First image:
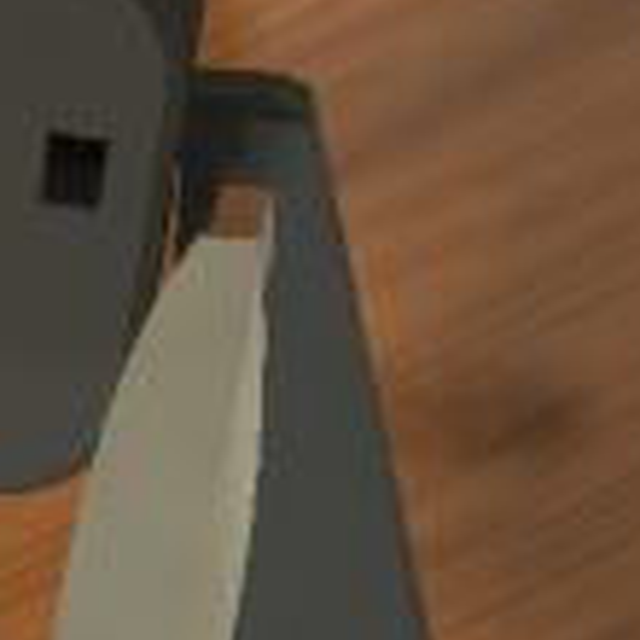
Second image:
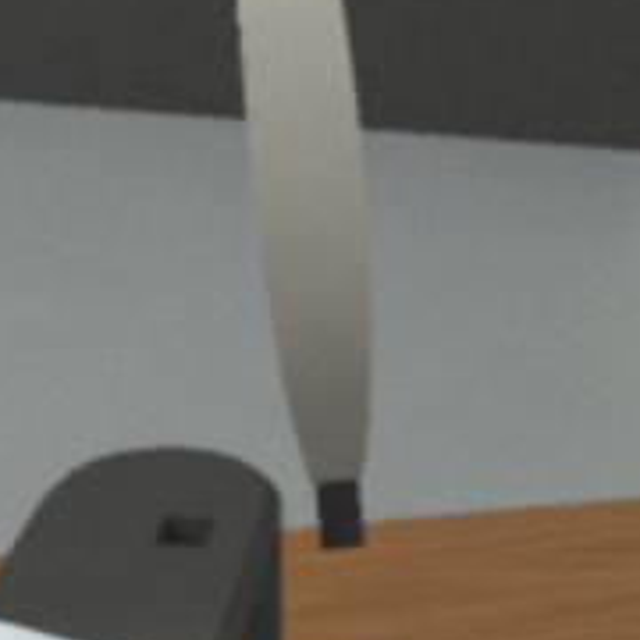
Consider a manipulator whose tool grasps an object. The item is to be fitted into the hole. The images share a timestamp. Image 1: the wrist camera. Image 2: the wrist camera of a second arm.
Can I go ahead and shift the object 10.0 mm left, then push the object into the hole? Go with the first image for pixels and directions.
Not yet. Swing the object's back end 3° right and 13° to the near side, pivoting on its tip. Roll it 10° clockwise, as seen from its back end. Then make that move, and push it straight in.
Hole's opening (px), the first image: (74, 171)
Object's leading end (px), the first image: (249, 213)
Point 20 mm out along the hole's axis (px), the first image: (24, 339)
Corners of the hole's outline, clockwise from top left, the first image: (50, 132), (109, 142), (98, 211), (40, 201)
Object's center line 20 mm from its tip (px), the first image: (187, 457)
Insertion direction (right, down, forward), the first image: [0.03, -0.27, 0.96]
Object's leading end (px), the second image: (341, 530)
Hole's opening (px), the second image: (186, 529)
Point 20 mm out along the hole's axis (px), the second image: (182, 226)
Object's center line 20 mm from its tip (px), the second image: (314, 253)
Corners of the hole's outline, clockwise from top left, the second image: (167, 512), (217, 515), (205, 546), (153, 543)
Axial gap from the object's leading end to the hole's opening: 0.6 mm
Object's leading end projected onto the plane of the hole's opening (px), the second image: (341, 540)
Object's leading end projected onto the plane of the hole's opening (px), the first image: (249, 208)
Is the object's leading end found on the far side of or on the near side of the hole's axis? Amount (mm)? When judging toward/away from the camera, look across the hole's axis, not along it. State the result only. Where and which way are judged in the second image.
2.0 mm to the near side
